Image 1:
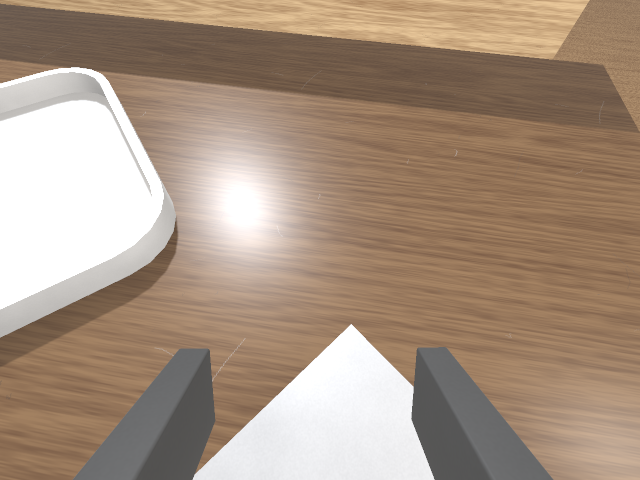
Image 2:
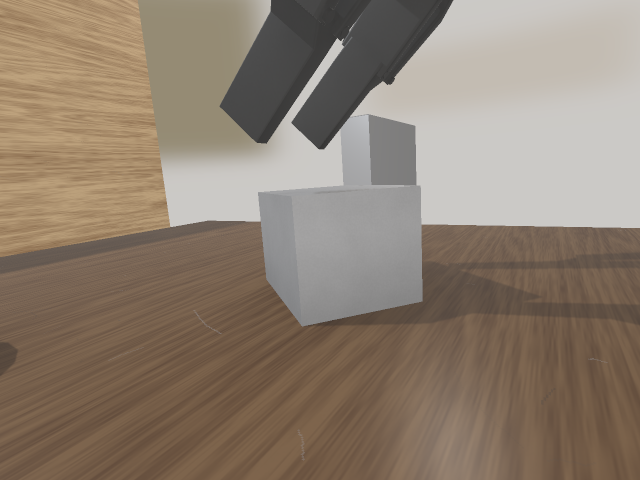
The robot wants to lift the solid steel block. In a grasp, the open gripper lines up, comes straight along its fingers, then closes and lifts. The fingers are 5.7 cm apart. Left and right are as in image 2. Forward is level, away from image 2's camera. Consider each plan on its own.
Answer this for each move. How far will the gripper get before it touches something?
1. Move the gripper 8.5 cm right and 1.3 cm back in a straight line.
All the way
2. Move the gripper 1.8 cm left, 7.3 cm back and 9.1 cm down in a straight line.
About 3.0 cm
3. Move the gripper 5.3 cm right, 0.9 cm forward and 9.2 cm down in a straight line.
About 2.7 cm
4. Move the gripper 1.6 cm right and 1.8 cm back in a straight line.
All the way
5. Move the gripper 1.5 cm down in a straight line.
All the way
